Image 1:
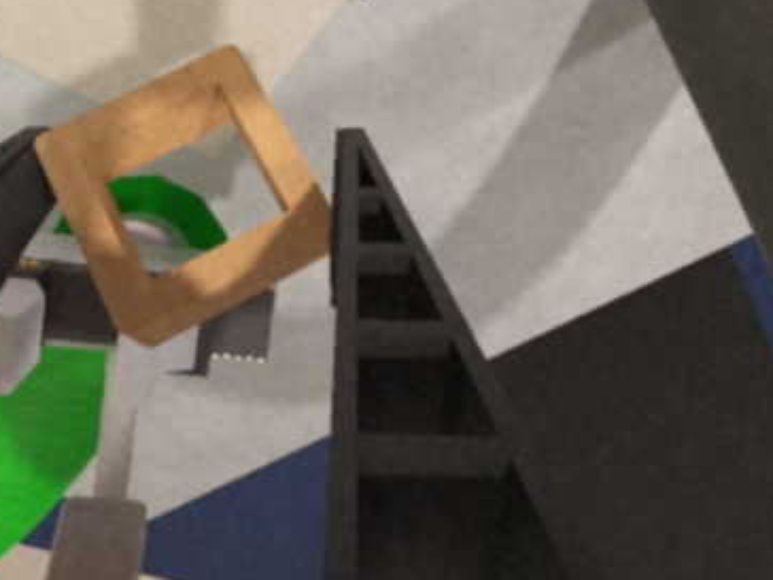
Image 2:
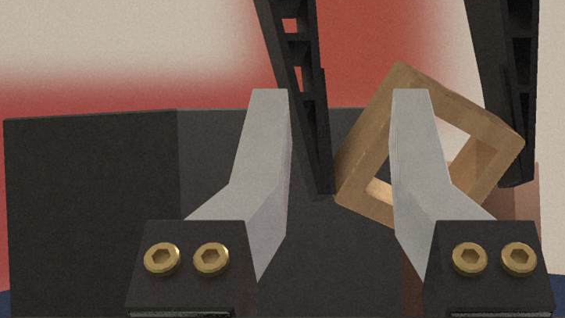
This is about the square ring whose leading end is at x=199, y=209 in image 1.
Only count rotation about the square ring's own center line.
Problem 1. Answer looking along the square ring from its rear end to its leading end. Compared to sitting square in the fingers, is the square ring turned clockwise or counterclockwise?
Counterclockwise

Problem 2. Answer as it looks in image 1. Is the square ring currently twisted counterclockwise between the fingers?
Yes
